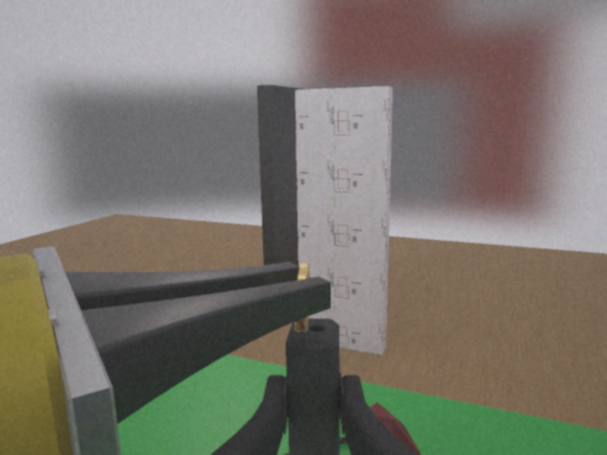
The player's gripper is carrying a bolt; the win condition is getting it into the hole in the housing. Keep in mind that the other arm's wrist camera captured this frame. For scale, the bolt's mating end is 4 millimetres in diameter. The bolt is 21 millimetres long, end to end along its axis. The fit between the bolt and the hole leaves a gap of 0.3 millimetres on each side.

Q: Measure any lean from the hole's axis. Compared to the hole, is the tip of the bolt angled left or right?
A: Left.
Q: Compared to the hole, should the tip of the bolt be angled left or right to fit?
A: Right.
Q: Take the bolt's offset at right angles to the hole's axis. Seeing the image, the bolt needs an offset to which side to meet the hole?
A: The right
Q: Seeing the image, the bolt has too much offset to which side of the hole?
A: The left
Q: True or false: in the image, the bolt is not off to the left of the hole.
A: False
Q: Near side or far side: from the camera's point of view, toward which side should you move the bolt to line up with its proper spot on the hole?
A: Far side
